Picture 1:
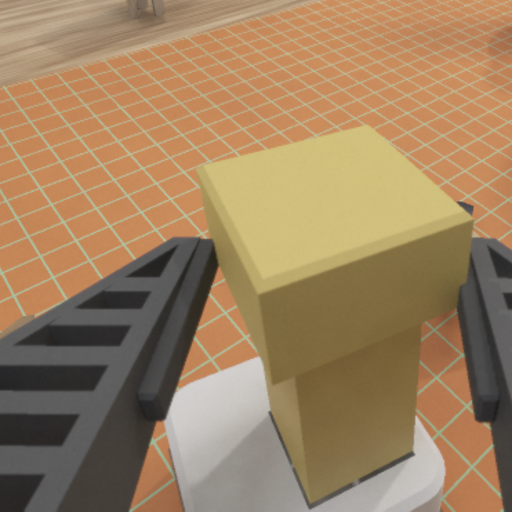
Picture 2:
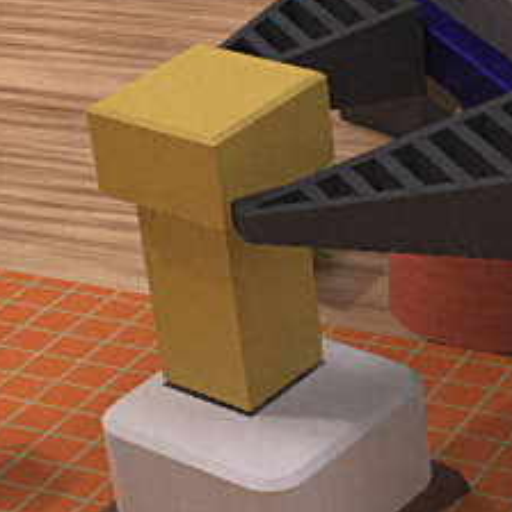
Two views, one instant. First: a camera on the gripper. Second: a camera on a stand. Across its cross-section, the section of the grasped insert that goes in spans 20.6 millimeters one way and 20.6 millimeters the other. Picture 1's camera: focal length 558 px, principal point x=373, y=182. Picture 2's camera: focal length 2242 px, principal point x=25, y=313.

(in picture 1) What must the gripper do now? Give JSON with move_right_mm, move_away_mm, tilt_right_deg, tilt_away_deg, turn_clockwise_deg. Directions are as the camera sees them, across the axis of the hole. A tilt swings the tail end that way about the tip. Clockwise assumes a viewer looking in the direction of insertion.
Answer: {"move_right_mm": 0.0, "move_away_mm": 0.0, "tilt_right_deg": 1, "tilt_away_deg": 0, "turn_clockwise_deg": 0}

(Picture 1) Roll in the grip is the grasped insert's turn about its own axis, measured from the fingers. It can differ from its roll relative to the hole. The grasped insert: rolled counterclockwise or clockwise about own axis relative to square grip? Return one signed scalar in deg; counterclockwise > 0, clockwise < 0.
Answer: 28

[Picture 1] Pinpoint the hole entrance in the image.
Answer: x=339, y=432

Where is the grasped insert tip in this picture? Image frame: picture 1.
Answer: x=339, y=430

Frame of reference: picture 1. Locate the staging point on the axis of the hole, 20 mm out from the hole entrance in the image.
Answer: x=336, y=364

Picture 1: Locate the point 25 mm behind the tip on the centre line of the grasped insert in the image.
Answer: x=334, y=342

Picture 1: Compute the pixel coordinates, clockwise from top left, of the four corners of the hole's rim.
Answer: x=267, y=411, x=363, y=370, x=415, y=455, x=309, y=510

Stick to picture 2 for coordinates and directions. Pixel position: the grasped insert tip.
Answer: x=243, y=370

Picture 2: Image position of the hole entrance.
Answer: x=244, y=373

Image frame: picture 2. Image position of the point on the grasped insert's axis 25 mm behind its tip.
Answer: x=227, y=250

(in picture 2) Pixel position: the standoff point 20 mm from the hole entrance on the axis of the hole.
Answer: x=230, y=277

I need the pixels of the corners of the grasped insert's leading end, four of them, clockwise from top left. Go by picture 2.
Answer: x=167, y=380, x=237, y=331, x=320, y=359, x=249, y=411

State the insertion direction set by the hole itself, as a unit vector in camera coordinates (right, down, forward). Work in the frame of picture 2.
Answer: [0.17, 0.86, 0.49]

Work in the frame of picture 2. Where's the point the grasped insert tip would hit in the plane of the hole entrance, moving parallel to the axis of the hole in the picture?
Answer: x=244, y=373

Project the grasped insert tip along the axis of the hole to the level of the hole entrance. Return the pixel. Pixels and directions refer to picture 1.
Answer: x=339, y=432
